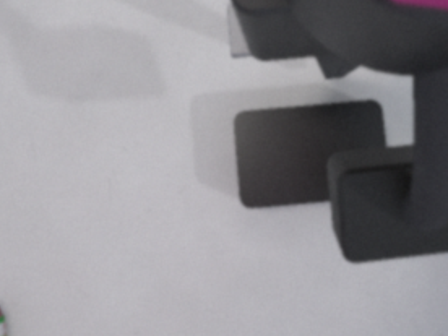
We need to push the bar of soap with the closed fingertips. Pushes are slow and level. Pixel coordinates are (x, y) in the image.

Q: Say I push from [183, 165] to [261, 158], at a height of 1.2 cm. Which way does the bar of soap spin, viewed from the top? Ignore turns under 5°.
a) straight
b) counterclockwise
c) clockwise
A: a
